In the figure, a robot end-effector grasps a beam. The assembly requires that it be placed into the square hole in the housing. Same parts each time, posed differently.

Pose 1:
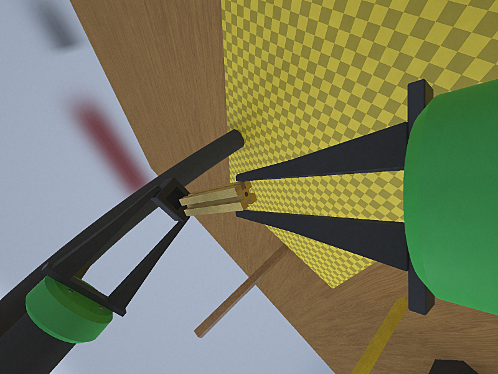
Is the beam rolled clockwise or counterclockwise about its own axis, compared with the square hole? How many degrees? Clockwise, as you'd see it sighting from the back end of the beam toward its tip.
Clockwise, 21.9°
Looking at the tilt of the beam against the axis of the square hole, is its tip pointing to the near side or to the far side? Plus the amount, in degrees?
Near side, 5.0°
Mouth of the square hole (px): (177, 198)

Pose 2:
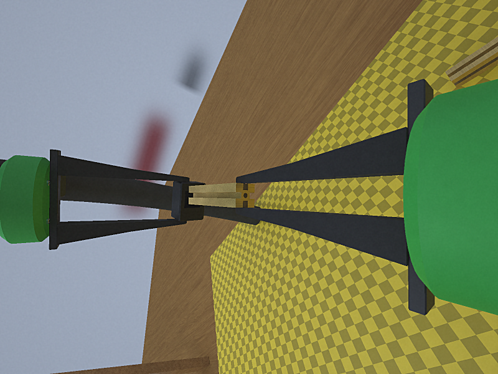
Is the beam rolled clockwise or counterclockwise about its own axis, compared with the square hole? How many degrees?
Clockwise, 1.1°
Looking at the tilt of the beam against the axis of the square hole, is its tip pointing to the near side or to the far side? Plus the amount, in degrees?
Far side, 2.2°
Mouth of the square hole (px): (192, 199)

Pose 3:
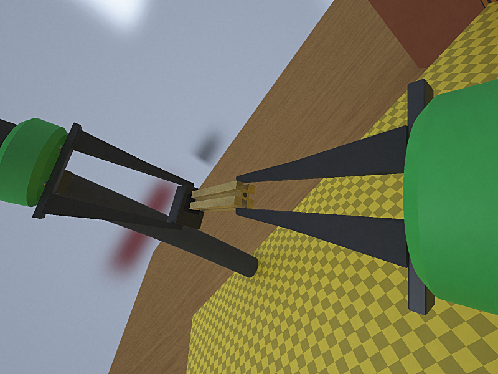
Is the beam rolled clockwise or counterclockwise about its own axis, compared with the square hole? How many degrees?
Counterclockwise, 6.1°
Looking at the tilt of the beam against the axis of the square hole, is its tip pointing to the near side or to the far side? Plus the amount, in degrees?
Far side, 1.3°
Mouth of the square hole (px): (193, 204)

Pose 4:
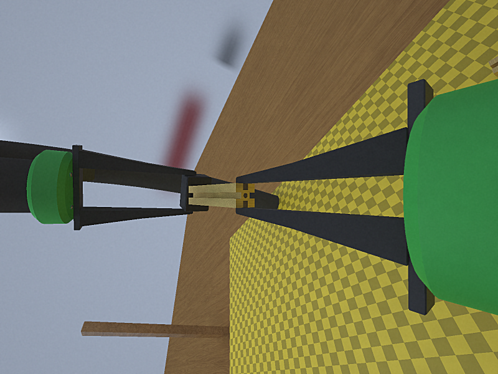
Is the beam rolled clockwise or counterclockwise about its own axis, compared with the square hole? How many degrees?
Clockwise, 0.9°
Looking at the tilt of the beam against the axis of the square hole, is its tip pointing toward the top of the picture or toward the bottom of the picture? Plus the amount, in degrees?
Down, 12.2°
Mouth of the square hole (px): (198, 192)

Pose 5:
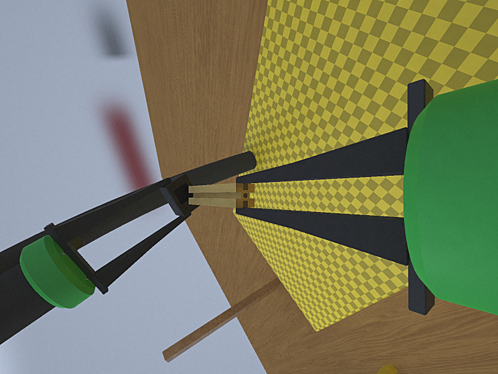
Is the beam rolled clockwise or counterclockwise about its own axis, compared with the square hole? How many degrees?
Clockwise, 32.8°
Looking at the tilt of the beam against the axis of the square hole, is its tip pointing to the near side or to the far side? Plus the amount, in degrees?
Far side, 0.9°
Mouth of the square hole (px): (183, 193)

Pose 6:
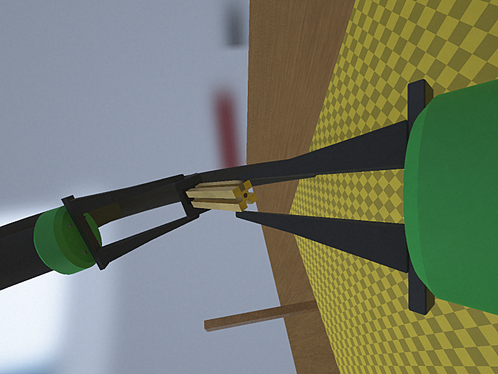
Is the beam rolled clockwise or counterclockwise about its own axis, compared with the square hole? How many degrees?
Counterclockwise, 5.8°
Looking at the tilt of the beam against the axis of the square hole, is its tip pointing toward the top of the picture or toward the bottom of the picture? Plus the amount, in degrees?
Down, 7.1°
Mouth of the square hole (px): (192, 194)

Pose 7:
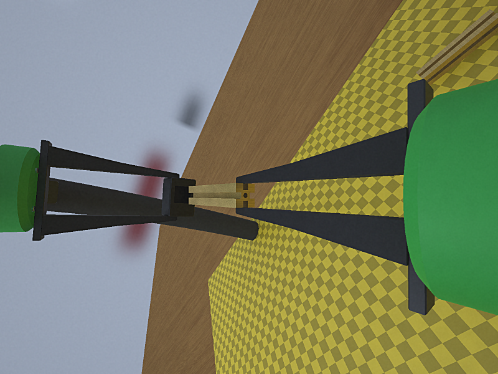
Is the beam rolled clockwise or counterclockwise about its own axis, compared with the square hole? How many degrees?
Counterclockwise, 3.0°
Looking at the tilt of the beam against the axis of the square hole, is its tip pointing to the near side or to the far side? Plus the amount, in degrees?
0.0°
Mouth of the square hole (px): (182, 194)
